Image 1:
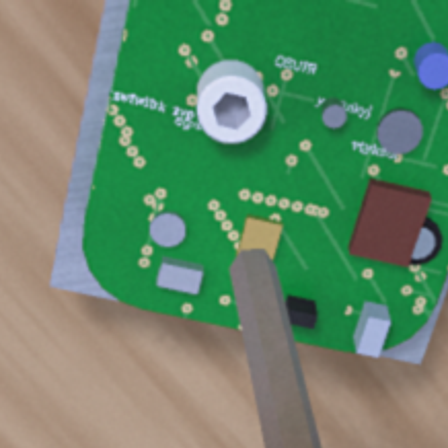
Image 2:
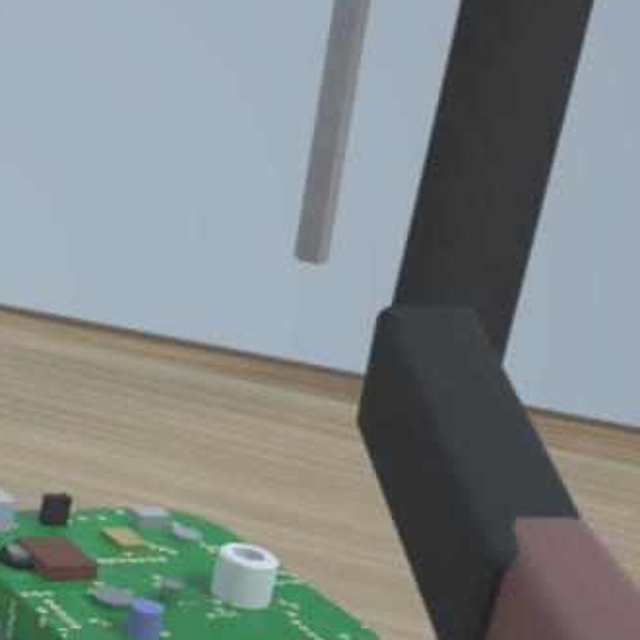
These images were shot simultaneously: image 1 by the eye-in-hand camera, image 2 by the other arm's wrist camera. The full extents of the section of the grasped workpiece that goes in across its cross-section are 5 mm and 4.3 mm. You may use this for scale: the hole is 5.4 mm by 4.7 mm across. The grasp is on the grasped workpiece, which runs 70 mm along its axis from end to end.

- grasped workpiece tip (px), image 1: (252, 266)
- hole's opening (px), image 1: (231, 111)
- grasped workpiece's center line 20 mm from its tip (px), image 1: (273, 361)
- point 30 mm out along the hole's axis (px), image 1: (238, 201)
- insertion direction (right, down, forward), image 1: [-0.03, -0.56, 0.83]
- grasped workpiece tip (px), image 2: (310, 260)
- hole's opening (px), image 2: (249, 554)
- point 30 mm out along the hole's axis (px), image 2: (290, 370)
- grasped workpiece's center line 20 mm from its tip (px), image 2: (332, 126)
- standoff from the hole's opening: 47.2 mm
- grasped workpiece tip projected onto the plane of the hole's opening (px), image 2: (245, 554)
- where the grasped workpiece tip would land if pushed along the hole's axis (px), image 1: (238, 111)

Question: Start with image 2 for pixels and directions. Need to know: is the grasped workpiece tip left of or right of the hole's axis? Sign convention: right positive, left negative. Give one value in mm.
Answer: -0.6

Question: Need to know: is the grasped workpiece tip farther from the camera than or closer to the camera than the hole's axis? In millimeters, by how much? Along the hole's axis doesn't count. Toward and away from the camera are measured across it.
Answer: 0.7 mm closer

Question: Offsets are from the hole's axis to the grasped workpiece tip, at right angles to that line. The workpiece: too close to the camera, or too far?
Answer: Too close

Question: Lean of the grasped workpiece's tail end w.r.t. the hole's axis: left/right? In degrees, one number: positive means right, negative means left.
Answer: -3

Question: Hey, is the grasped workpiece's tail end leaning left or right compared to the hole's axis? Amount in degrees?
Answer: 3° left

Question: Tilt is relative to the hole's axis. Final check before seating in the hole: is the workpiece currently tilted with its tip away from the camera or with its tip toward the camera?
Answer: It is tilted with its tip 2° away from the camera.

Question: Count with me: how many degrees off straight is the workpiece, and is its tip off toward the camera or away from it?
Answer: 2 degrees, away from the camera.

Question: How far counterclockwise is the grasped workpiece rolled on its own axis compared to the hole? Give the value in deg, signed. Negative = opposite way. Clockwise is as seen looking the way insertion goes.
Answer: 14

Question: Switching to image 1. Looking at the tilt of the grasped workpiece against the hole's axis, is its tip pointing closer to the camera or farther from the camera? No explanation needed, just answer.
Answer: closer

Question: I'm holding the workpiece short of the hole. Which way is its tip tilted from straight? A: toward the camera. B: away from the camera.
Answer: A
